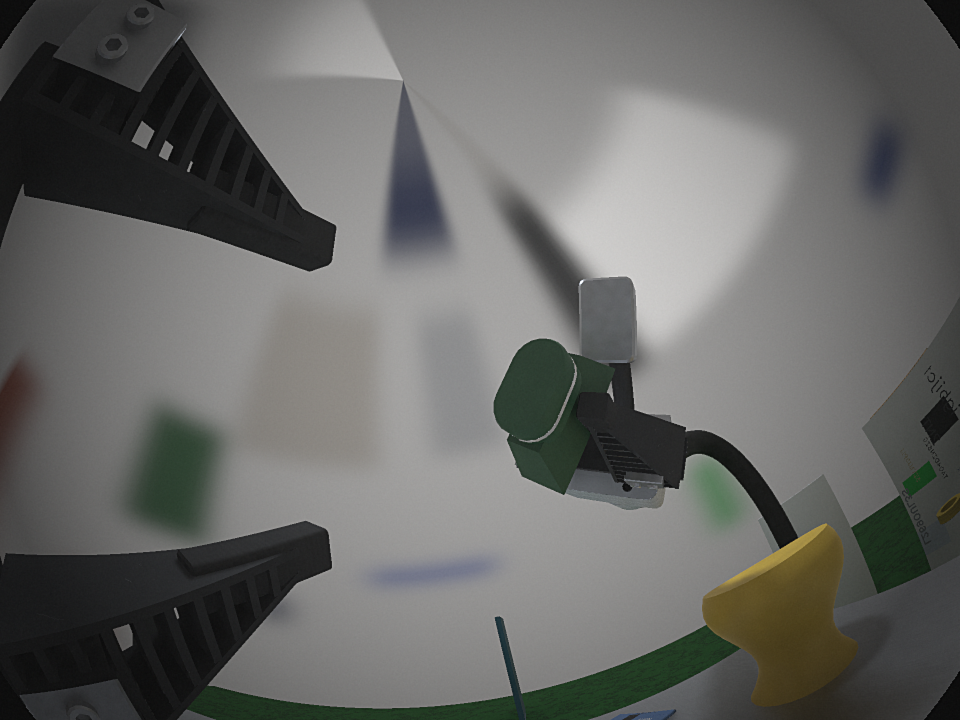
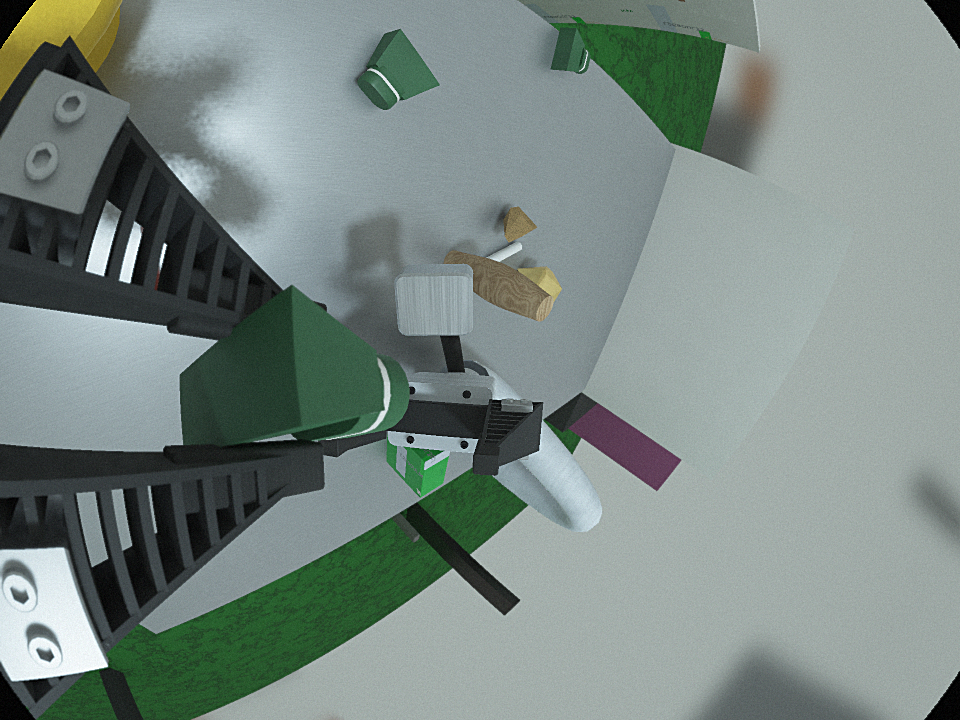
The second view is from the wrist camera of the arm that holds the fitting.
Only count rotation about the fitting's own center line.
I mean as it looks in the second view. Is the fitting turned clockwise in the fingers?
No

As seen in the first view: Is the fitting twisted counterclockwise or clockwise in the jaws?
Clockwise

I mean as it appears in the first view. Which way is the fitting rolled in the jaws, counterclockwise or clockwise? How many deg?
Clockwise, 13°
